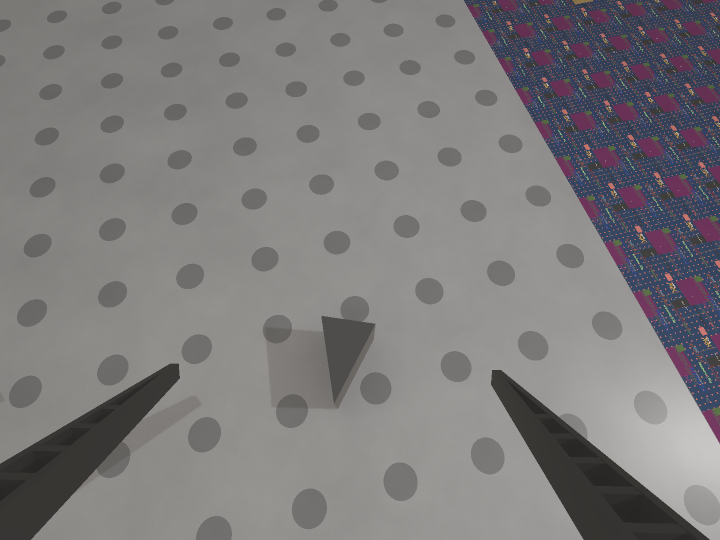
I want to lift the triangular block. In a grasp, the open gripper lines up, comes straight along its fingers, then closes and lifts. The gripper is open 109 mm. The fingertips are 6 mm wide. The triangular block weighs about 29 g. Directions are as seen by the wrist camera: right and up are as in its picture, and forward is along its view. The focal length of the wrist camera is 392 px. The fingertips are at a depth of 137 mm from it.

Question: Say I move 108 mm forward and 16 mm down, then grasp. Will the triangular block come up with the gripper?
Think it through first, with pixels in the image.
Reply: Open fingertips: (258, 352) and (432, 355)
Their height above the table: 26 mm
Way in: clear.
The fingers overlap it by 17 mm from their tips.
Width at the pads: 22 mm
Once gripped, the pads press on it about 20° from head-on.
Weight: about 29 g
Center of mass: (345, 352)
The pads can hold that.
Answer: Yes

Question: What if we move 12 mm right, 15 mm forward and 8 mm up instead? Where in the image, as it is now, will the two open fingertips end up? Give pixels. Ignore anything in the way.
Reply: (228, 339) and (509, 345)

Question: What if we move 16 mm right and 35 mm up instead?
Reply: (226, 271) and (538, 276)

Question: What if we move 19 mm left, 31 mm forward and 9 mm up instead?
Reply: (168, 330) and (421, 335)
